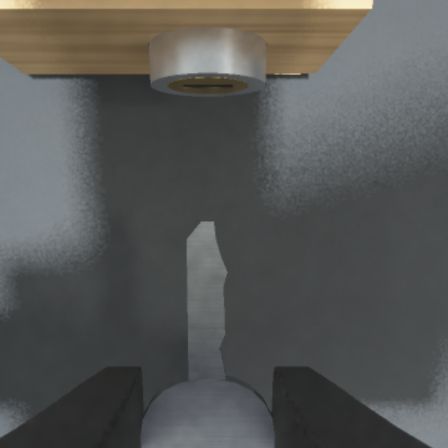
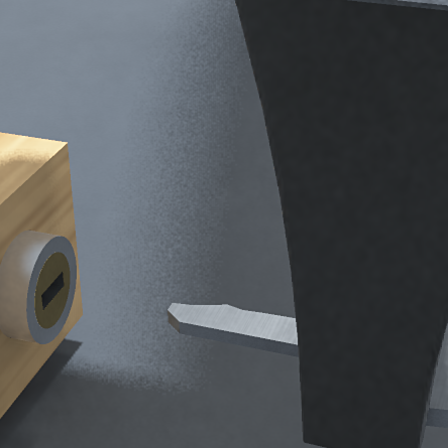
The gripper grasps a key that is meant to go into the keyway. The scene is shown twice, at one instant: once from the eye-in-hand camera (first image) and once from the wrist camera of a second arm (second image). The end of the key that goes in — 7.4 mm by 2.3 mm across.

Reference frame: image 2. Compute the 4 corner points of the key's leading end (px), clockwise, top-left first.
[172, 302], [172, 314], [167, 321], [167, 309]
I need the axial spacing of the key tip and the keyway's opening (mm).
22 mm
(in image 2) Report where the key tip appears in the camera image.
[170, 312]
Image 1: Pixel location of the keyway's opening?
[207, 85]
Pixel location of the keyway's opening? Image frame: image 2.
[52, 290]
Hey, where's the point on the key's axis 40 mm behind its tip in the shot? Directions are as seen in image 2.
[411, 358]
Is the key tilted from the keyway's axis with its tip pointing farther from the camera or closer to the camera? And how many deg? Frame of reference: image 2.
0°
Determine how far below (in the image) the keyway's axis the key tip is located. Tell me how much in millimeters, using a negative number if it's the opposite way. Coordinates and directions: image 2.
0
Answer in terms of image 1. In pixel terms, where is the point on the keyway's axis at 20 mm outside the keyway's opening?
[207, 212]
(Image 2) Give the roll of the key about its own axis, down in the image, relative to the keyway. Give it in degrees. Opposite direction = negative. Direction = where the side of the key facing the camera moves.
0
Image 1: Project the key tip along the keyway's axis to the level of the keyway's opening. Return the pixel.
[207, 85]
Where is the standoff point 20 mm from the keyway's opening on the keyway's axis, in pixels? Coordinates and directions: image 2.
[161, 311]
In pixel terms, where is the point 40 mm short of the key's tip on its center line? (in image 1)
[207, 427]
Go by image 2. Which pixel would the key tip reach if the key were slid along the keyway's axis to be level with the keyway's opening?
[52, 289]
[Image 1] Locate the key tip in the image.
[207, 221]
